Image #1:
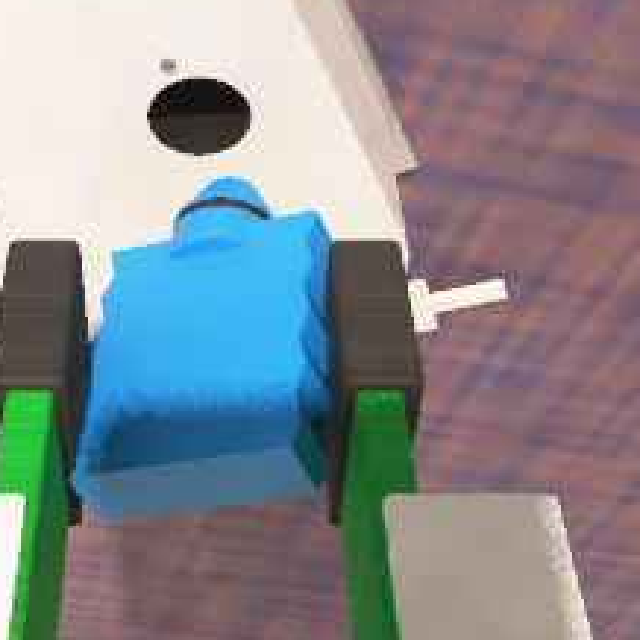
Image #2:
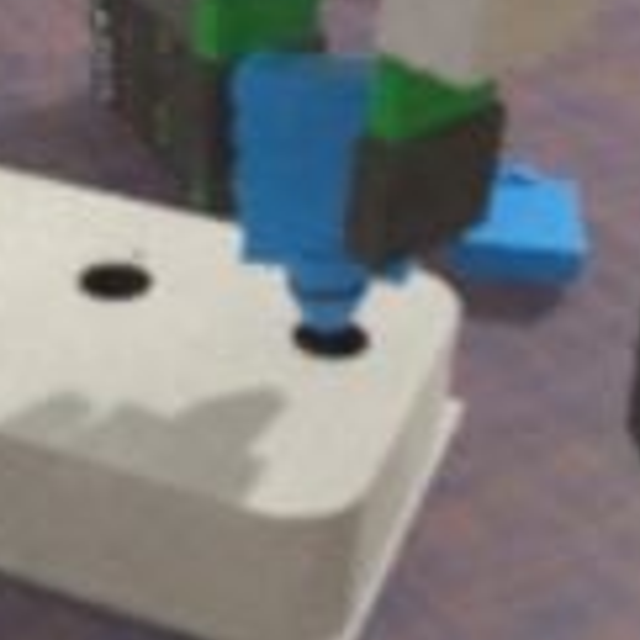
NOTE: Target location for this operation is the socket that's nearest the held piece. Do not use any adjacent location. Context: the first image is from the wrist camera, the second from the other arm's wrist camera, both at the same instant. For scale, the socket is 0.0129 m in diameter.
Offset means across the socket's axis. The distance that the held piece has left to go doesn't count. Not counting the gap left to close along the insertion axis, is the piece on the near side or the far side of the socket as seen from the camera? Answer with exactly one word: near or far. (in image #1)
far

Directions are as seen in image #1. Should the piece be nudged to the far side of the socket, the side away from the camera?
No

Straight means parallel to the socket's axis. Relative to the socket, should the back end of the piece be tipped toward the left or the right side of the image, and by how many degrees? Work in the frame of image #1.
Toward the right side, 7 degrees

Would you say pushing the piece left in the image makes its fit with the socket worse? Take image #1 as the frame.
No

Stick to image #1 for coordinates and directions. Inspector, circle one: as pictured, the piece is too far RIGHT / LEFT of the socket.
Right
